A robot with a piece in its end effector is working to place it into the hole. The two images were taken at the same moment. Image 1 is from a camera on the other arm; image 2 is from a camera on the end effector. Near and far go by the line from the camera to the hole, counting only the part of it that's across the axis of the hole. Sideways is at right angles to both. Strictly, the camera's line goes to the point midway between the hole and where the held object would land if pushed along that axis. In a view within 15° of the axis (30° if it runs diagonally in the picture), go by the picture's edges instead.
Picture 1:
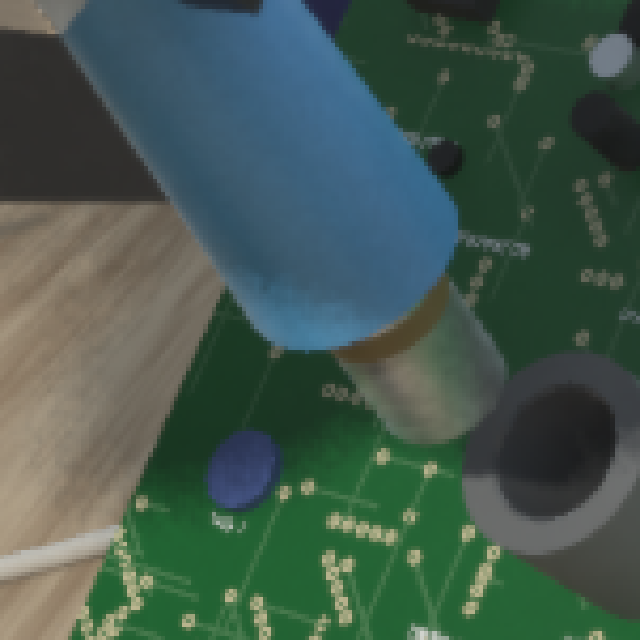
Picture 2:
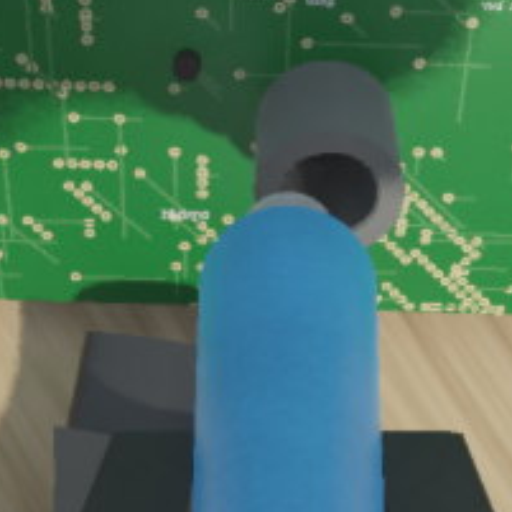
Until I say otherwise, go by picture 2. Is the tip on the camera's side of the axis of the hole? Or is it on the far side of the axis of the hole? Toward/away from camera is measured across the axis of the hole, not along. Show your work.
Picture 2: tip at (287, 236), hole at (329, 195)
Picture 1: tip at (447, 394), hole at (553, 451)
Let g be the gap along the axis, d the offset away from picture 2's camera, and s the offset to the right in picture 2
s ≈ -4.8 mm
In picture 2 it looks 4.2 mm out along the axis: 0.56 g + 0.83 d + 0.02 s = 4.2
In picture 1 it looks 9.2 mm out along the axis: 0.65 g - 0.26 d - 0.72 s = 9.2
Solving: g = 8.6 mm, d = -0.6 mm
Final answer: camera's side
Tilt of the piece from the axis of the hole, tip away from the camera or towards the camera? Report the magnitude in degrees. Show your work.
If it were straight, the piece would be seen about 36° from end-on
It's seen about 19° from end-on
Its back end leans 36 - 19 = 17° towards the camera, so its tip points away from the camera
Final answer: 17° away
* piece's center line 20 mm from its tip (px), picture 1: (321, 218)
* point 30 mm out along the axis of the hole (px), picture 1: (321, 292)
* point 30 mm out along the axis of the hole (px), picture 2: (338, 373)
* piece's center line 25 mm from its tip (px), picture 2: (287, 329)
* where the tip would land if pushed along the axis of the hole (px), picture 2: (287, 192)
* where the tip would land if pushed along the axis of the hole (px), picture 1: (509, 436)
